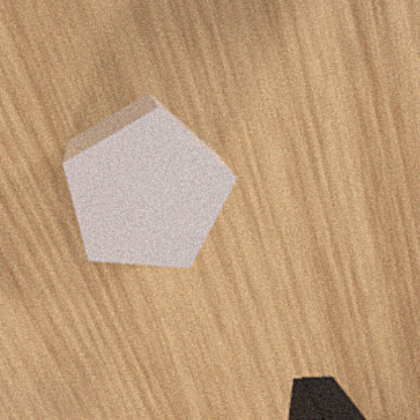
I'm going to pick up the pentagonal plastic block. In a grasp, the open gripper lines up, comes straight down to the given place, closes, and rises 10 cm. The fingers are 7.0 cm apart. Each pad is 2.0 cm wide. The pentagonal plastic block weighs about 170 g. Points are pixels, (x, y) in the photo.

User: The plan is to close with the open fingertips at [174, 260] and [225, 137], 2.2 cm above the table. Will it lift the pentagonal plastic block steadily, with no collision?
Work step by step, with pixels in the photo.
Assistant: Way in: clear.
The fingers overlap it by 2.3 cm from their tips.
Width at the pads: 5.8 cm
Once gripped, the pads press on it about 20° from head-on.
Weight: about 170 g
Center of mass: [143, 183], 3.0 cm horizontally from the middle of where it's gripped
The pads can hold that.
Answer: Yes.
